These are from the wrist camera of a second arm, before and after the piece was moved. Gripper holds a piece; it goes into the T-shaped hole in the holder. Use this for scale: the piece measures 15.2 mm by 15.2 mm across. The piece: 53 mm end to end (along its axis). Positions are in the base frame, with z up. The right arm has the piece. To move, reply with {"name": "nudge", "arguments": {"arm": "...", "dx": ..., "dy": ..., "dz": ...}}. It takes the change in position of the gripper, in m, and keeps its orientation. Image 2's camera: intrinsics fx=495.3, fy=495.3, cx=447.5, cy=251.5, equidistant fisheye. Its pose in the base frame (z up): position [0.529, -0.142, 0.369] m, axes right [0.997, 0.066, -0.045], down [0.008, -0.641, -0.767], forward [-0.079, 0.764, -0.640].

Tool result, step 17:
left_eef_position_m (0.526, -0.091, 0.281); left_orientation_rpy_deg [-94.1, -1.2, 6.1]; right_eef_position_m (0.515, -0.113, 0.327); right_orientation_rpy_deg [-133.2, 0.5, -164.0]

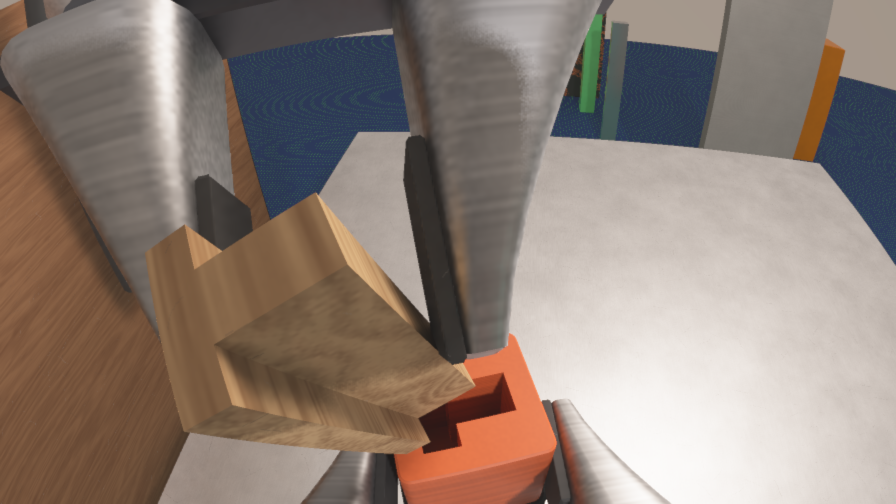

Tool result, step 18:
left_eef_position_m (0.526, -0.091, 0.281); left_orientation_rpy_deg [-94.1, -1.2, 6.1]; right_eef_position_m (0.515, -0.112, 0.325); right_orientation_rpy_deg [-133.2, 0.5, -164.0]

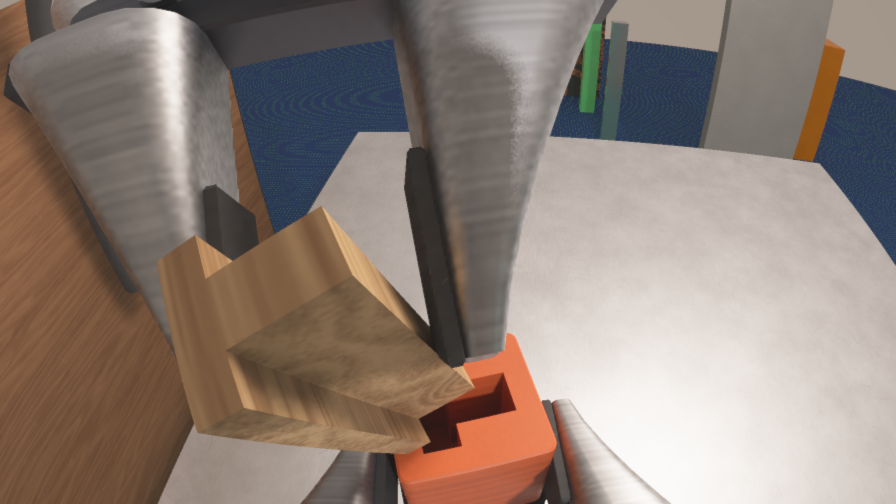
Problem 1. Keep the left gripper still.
{"name": "nudge", "arguments": {"arm": "left", "dx": 0.000, "dy": 0.000, "dz": 0.000}}

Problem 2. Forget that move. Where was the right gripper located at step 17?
(0.515, -0.113, 0.327)
